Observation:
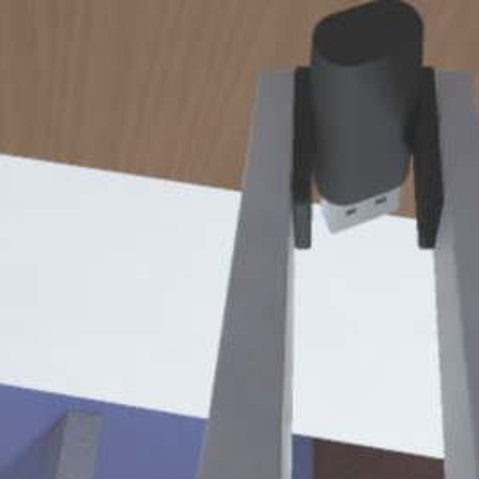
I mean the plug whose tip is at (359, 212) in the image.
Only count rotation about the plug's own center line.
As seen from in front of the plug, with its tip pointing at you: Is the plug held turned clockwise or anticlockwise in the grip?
Clockwise
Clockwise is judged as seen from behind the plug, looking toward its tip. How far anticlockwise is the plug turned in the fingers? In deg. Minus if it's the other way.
+23
